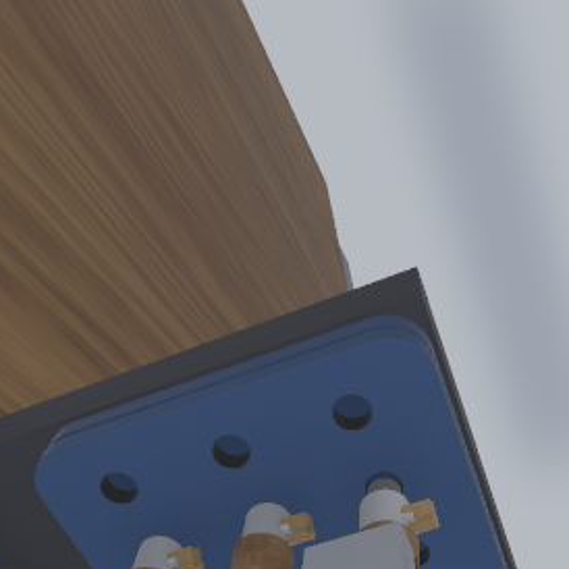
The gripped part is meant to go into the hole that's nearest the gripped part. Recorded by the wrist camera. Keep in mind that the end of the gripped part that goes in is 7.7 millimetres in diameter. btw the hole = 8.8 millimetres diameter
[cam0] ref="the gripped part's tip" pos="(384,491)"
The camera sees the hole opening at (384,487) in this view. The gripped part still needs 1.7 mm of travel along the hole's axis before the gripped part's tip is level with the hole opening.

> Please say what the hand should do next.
It's lined up and straight, so guide it straight in.
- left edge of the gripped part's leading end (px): (367,492)
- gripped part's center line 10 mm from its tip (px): (385,517)
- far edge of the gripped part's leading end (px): (384,505)
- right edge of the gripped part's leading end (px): (401,491)
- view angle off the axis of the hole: 34 degrees
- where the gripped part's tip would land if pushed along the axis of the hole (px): (384,487)
